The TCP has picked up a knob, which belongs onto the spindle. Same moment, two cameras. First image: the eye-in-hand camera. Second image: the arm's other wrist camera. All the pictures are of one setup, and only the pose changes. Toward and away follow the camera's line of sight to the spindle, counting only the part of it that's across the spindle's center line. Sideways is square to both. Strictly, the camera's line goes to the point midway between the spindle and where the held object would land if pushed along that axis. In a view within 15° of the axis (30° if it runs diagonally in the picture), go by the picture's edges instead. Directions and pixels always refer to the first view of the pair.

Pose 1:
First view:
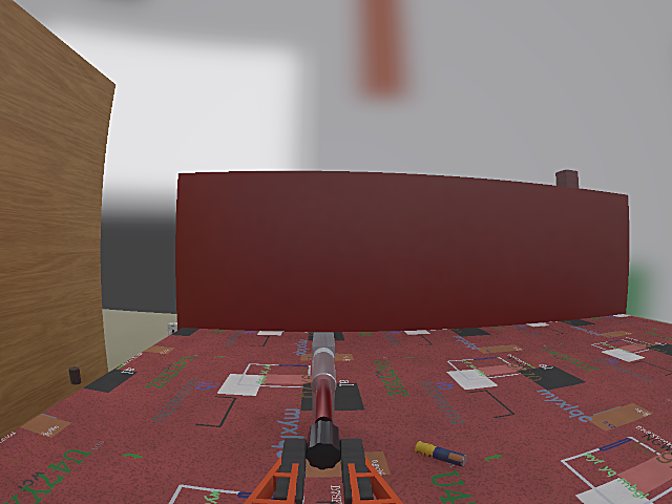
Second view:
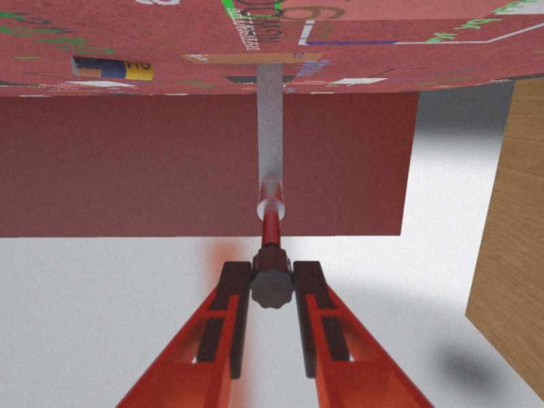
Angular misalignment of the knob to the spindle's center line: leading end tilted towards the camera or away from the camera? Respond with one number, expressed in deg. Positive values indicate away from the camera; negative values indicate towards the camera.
-2

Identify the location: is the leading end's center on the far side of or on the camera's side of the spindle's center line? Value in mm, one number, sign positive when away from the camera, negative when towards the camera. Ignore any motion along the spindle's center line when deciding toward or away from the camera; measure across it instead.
0
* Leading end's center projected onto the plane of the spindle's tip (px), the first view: (323, 424)

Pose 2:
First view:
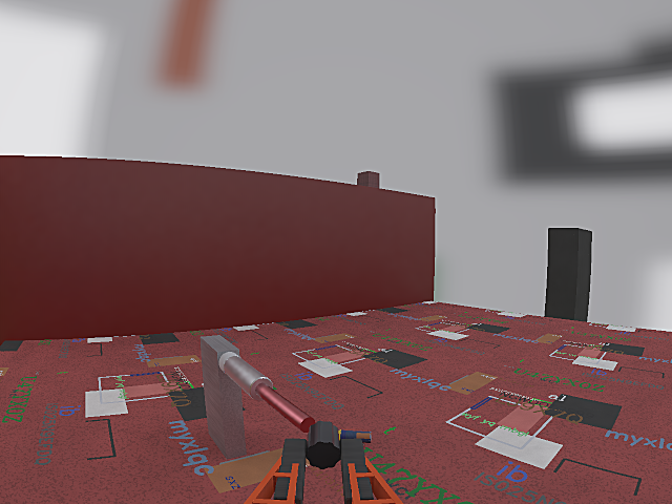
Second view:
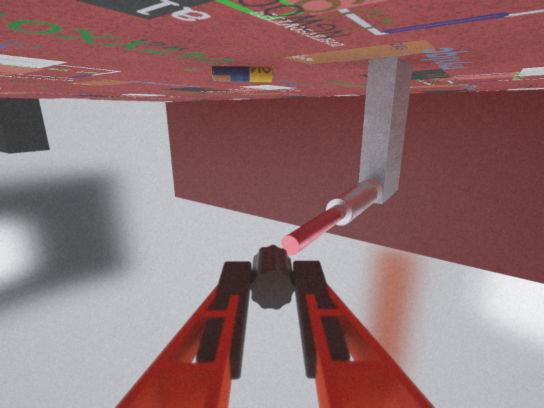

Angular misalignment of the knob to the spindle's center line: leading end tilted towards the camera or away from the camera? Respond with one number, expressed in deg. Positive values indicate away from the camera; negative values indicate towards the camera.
+26

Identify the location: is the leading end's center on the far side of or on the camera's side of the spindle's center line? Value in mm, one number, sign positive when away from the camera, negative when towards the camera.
-1
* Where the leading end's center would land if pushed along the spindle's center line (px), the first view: (307, 422)

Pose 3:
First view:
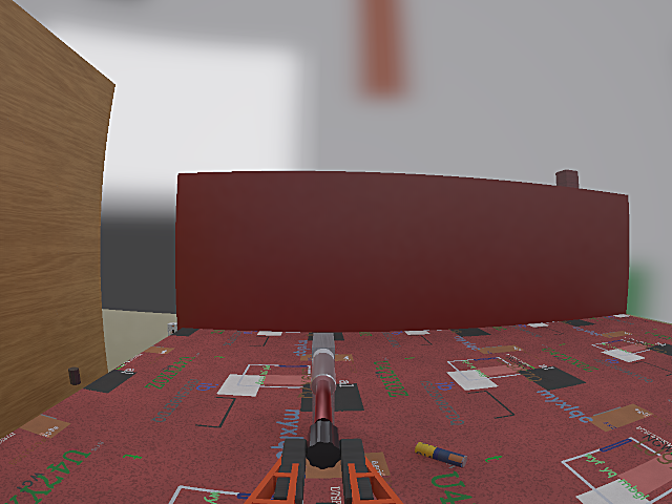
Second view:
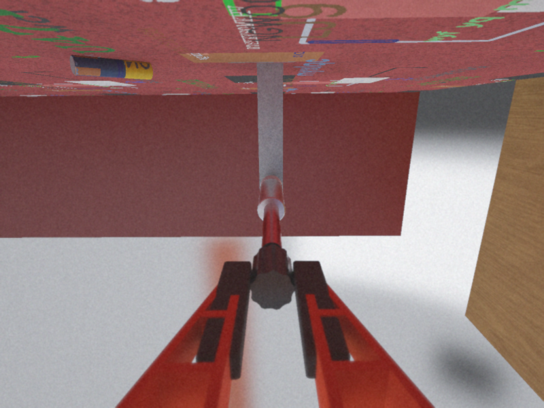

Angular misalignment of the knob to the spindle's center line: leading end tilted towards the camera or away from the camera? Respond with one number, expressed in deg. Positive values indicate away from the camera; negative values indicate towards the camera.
0

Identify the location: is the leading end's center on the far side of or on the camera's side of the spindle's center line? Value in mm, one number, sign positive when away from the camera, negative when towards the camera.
0
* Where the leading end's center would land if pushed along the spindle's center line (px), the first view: (323, 425)

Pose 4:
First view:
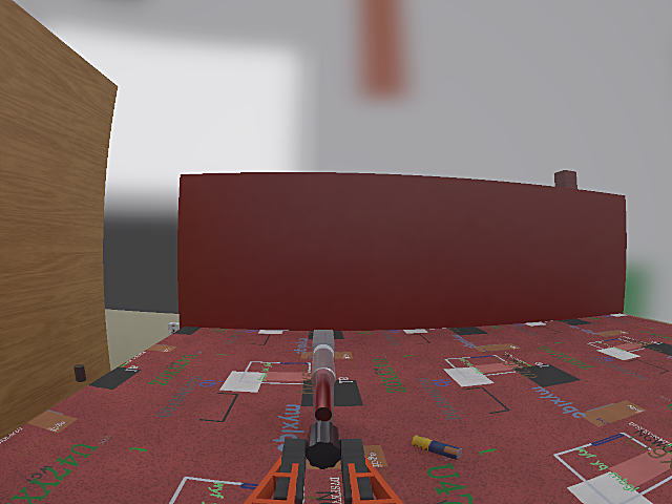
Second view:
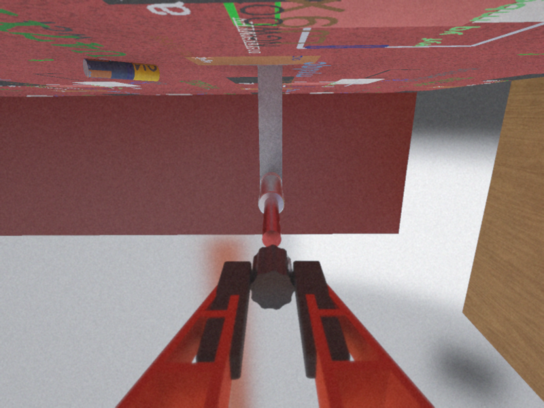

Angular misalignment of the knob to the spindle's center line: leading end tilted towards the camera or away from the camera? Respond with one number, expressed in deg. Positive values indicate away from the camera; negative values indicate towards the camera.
0

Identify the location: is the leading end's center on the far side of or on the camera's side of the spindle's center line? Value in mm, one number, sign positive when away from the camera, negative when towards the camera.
0
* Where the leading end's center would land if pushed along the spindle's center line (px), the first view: (323, 414)

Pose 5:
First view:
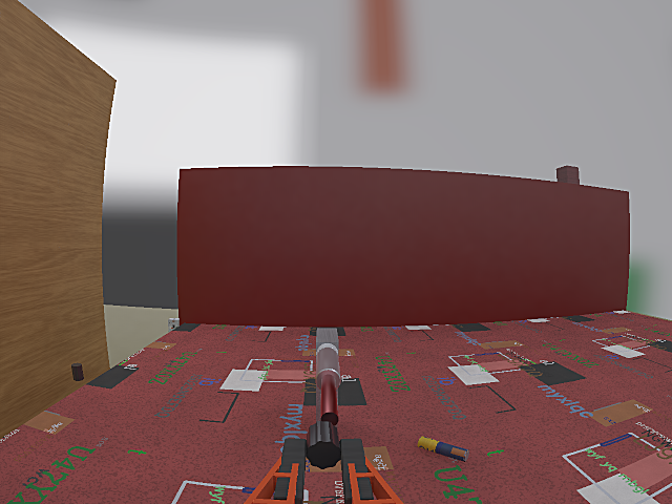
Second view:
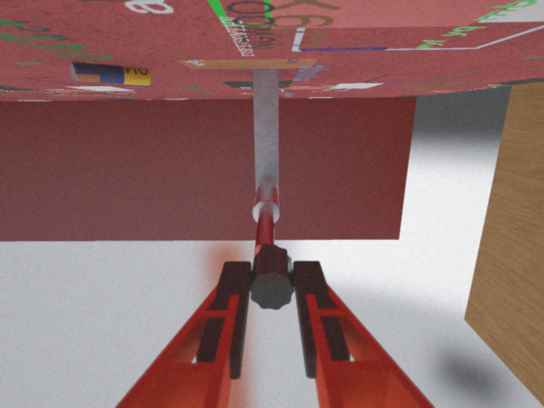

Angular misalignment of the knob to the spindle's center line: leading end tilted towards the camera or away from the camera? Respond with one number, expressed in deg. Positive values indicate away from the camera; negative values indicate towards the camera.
+2

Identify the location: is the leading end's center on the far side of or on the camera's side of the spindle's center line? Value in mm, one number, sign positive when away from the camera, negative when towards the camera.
+2
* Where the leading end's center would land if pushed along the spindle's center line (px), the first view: (322, 422)
